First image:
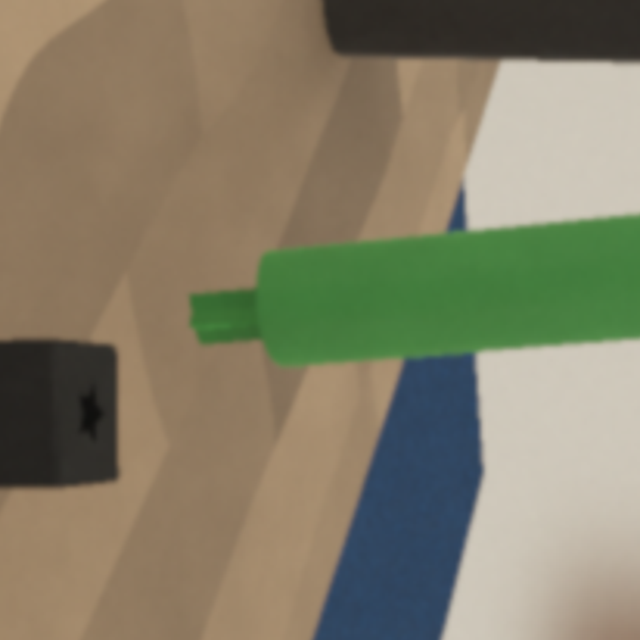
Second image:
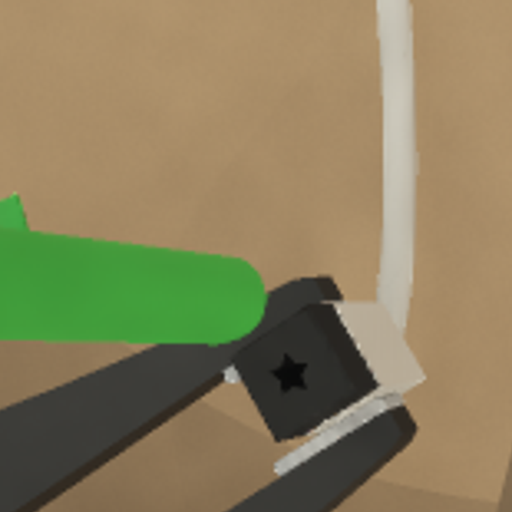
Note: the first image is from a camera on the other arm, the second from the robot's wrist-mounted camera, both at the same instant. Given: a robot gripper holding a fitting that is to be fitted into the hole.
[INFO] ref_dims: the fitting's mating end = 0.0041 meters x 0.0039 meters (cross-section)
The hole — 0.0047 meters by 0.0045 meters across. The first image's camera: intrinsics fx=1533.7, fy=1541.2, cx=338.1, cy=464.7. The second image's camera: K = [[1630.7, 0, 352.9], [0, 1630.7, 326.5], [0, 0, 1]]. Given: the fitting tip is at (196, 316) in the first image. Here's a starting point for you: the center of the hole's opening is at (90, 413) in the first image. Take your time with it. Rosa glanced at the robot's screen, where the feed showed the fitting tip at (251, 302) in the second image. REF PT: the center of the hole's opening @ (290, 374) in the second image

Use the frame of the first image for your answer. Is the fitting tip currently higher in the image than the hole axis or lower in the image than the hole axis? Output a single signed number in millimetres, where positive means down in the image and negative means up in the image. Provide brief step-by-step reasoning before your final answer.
Tip at (196, 316), hole at (90, 413)
Gap along the axis ≈ 7.3 mm
Pushed straight in, it lands at (106, 319)
Its miss has a component of 94.1 px up in the image
Scale that way ≈ 13.36 px/mm
Offset = 94.1 / 13.36 = 7.0 mm
Answer: -7.0

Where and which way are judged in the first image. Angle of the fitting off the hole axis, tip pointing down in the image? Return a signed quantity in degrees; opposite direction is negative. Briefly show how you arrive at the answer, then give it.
Tip at (196, 316)
30 mm back along its center line: (599, 280)
If it were straight, that would be at (599, 306)
The difference has a component of 25.3 px up in the image
At about 14.49 px/mm, that's 25.3 / 14.49 = 1.7 mm
Its tail end leans asin(1.7 / 30) = 3° that way, so its tip points down in the image
Answer: +3

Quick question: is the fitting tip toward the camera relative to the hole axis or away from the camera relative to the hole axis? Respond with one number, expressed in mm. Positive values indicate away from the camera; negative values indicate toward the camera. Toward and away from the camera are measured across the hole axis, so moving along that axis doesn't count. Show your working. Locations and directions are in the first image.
The first image: tip at (196, 316), hole at (90, 413)
The second image: tip at (251, 302), hole at (290, 374)
Let g be the gap along the axis, d the offset away from the first image's camera, and s the offset downward in the first image
s ≈ -7.0 mm
In the first image it looks 8.0 mm out along the axis: 0.91 g + 0.42 d + 0.01 s = 8.0
In the second image it looks 2.8 mm out along the axis: 0.4 g - 0.83 d - 0.38 s = 2.8
Solving: g = 7.3 mm, d = 3.4 mm
Answer: +3.4

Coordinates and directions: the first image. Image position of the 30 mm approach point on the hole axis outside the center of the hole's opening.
(488, 410)

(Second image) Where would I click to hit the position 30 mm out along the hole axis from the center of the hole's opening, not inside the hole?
(156, 393)

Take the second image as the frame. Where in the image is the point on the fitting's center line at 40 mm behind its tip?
(26, 285)

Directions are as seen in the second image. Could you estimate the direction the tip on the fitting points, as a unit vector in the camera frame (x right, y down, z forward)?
[0.39, 0.02, 0.92]

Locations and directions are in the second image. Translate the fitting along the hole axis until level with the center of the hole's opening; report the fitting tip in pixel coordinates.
(280, 301)
